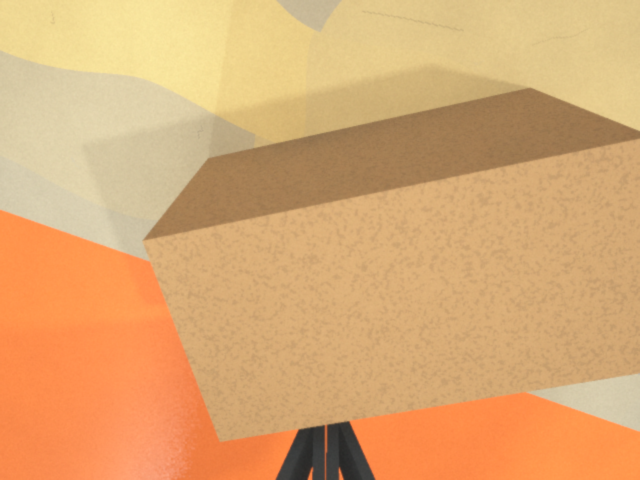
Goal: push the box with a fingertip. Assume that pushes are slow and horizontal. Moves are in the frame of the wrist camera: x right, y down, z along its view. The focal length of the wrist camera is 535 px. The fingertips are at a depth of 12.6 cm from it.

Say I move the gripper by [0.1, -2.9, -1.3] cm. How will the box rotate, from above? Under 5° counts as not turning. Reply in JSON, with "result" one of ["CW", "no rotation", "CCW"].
{"result": "CW"}

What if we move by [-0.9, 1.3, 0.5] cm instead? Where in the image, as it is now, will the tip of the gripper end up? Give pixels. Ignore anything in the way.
[290, 475]

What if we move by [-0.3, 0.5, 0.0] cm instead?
[313, 451]

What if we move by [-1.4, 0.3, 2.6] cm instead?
[274, 407]

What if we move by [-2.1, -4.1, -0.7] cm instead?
[233, 257]

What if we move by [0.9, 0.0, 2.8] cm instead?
[355, 396]
